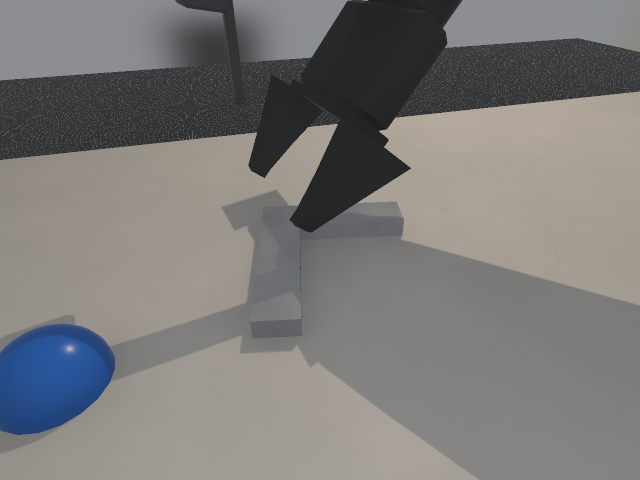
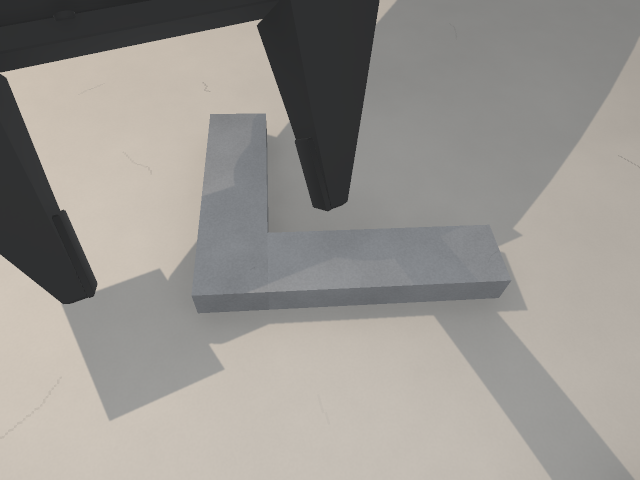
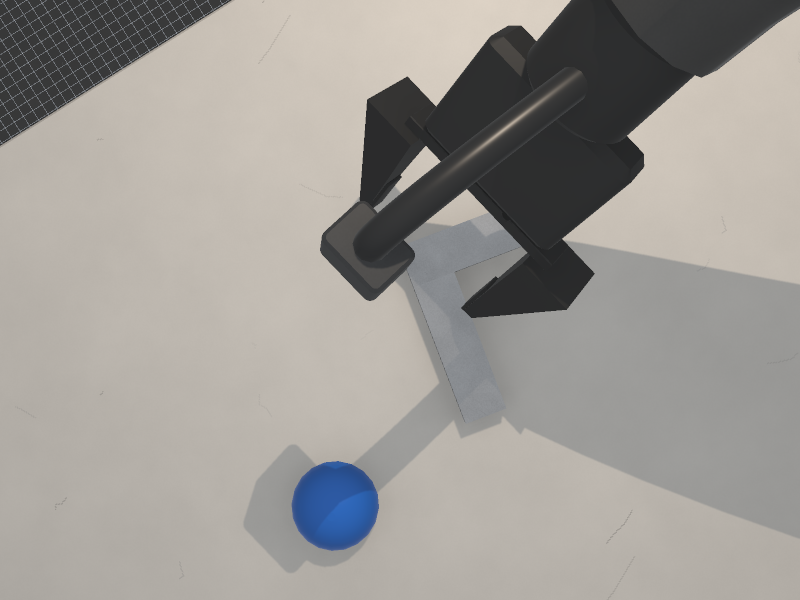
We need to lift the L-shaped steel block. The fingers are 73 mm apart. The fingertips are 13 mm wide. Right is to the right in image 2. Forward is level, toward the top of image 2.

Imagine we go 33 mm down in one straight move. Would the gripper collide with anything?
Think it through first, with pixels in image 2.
Path of the gripper's tip: (216, 246) to (229, 298)
Height above the table: 25 mm to -8 mm
After 13 mm, a finger hits the L-shaped steel block at (318, 232).
Answer: Yes.
